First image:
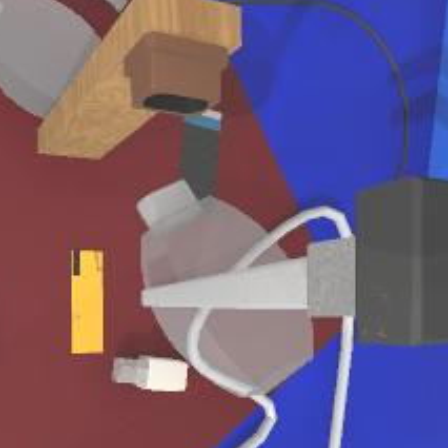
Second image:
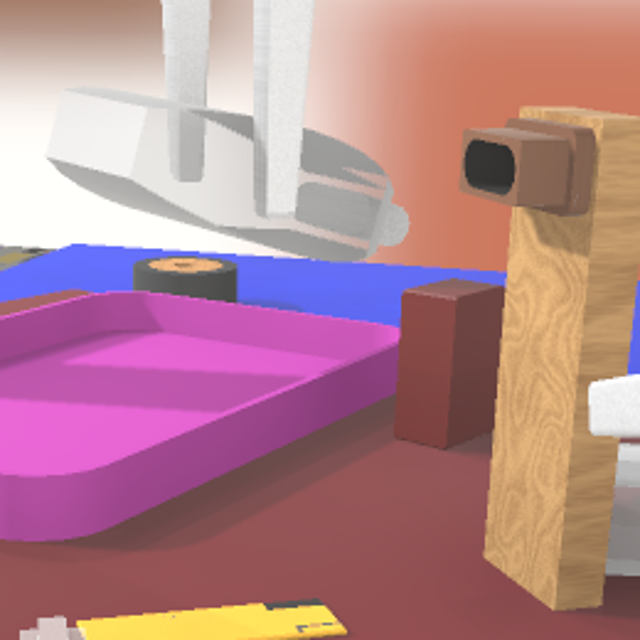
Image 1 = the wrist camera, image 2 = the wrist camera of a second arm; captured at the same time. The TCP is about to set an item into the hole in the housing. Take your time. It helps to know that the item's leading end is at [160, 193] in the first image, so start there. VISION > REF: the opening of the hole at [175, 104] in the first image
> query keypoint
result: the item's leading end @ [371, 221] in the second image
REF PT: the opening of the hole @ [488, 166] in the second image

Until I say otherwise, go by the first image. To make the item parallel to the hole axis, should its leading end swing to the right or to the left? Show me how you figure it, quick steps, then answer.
Leading end at [160, 193]
50 mm back along its center line: [245, 327]
If it were straight, that would be at [163, 349]
The difference has a component of 82.0 px to the right
At about 3.31 px/mm, that's 82.0 / 3.31 = 24.8 mm
Its back end leans asin(24.8 / 50) = 30° that way, so its leading end points to the left
Answer: Right
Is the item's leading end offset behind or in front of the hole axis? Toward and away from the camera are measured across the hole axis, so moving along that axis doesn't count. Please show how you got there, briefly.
The first image: leading end at [160, 193], hole at [175, 104]
The second image: leading end at [371, 221], hole at [488, 166]
Let g be the gap along the axis, d the offset away from the first image's camera, and s the offset to the right in the first image
s ≈ -5.1 mm
In the first image it looks 24.7 mm out along the axis: 0.91 g + 0.4 d + 0.01 s = 24.7
In the second image it looks 9.4 mm across the axis (down is positive): 0.89 d - 0.46 s = 9.4
Solving: g = 23.7 mm, d = 7.9 mm
Answer: Behind
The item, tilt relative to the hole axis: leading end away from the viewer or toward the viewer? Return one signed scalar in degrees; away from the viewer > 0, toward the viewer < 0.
0
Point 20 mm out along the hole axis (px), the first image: [177, 172]
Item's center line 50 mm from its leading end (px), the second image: [178, 159]
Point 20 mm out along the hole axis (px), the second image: [391, 168]
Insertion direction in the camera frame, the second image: [0.96, -0.09, 0.27]
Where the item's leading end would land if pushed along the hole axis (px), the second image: [485, 217]
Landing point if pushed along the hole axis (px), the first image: [158, 117]
